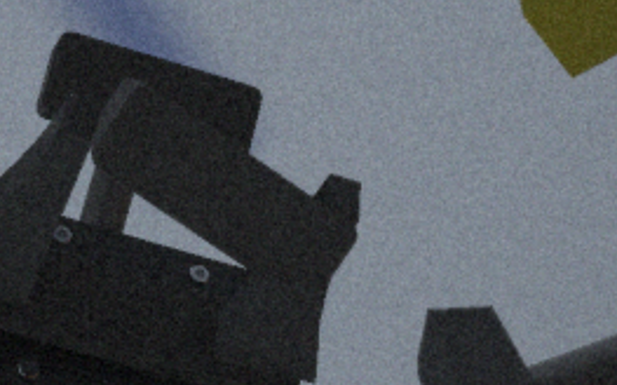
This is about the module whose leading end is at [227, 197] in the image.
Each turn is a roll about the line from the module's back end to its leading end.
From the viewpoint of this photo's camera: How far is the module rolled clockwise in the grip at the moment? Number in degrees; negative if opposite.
17
